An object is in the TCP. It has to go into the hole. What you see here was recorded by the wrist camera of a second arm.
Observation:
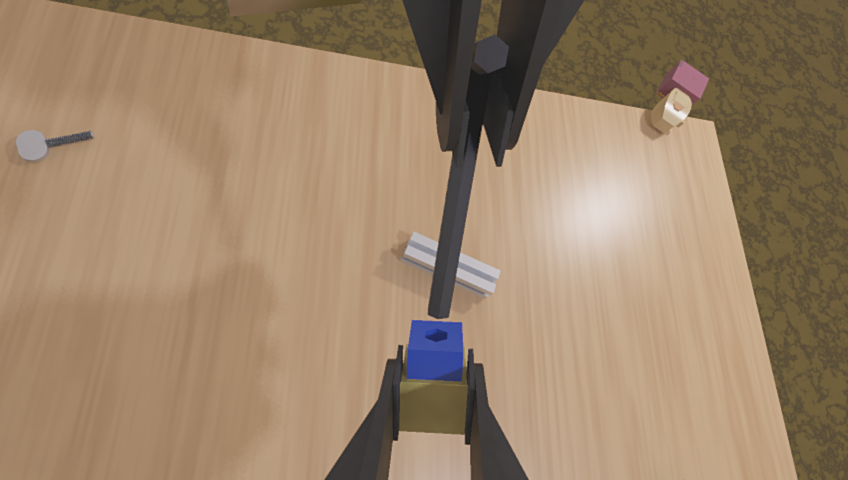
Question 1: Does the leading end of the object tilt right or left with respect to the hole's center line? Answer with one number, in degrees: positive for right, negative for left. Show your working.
Leading end at (437, 314)
50 mm back along its center line: (471, 111)
If it were straight, that would be at (447, 109)
The difference has a component of 24.7 px right
At about 4.59 px/mm, that's 24.7 / 4.59 = 5.4 mm
Its back end leans asin(5.4 / 50) = 6° that way, so its leading end points left
Answer: -6

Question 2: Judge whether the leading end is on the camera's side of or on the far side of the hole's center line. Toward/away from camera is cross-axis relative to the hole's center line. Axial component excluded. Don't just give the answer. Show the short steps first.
Leading end at (437, 314), hole at (436, 335)
Gap along the axis ≈ 7.0 mm
Pushed straight in, it lands at (436, 338)
Its miss has a component of 3.5 px towards the camera
Scale that way ≈ 2.05 px/mm
Offset = 3.5 / 2.05 = 1.7 mm
Answer: Camera's side

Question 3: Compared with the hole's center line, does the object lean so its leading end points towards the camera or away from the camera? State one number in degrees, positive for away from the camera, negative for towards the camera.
-2

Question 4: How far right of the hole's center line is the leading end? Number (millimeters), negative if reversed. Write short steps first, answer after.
Leading end at (437, 314), hole at (436, 335)
Gap along the axis ≈ 7.0 mm
Pushed straight in, it lands at (436, 338)
Its miss has a component of 0.7 px right
Scale that way ≈ 3.88 px/mm
Offset = 0.7 / 3.88 = 0.2 mm
Answer: 0.2

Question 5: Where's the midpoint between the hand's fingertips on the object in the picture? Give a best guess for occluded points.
(470, 139)

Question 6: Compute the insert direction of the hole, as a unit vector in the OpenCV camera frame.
[-0.03, 0.94, 0.34]

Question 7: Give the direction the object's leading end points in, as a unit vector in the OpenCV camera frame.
[-0.14, 0.94, 0.31]

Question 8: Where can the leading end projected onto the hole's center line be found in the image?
(437, 311)

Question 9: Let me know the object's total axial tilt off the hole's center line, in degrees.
7
